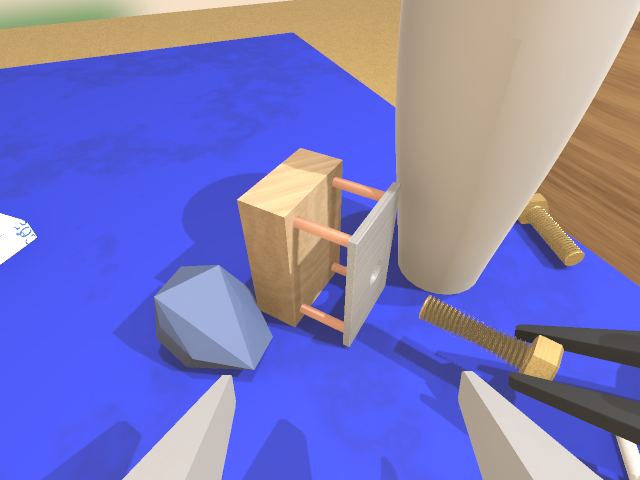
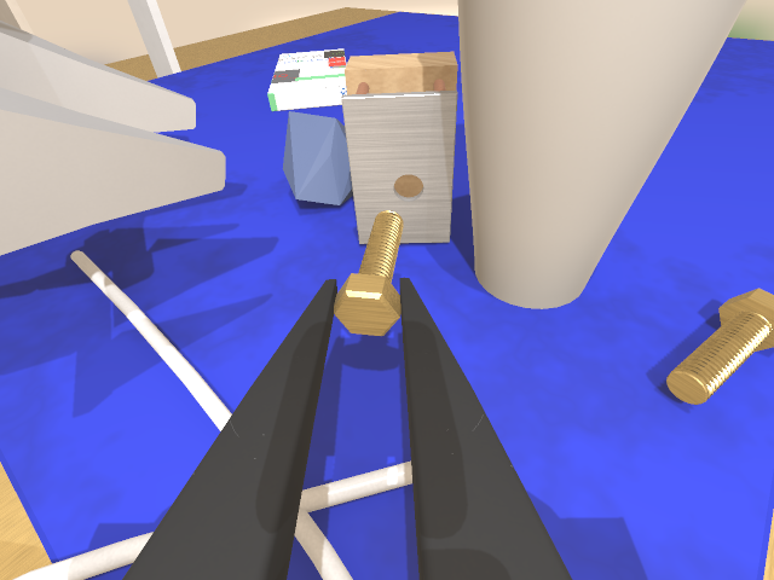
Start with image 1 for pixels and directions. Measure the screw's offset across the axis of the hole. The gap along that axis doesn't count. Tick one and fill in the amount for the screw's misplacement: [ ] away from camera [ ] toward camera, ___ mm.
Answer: Toward camera, 4.5 mm

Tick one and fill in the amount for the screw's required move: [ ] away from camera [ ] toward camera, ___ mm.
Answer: Away from camera, 4.5 mm

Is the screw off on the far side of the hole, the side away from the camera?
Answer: No

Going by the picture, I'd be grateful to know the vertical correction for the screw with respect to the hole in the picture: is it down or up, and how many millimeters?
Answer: Up, 6.0 mm

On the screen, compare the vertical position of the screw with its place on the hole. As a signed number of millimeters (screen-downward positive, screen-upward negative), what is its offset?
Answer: +6.0 mm

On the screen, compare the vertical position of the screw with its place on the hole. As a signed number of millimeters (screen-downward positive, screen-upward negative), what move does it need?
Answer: -6.0 mm

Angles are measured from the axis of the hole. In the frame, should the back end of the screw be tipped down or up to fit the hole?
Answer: up

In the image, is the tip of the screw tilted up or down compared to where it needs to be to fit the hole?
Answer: up

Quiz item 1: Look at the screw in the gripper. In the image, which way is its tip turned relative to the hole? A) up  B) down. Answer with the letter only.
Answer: A

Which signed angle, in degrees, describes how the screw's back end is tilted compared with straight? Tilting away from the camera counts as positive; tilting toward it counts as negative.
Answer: -4°
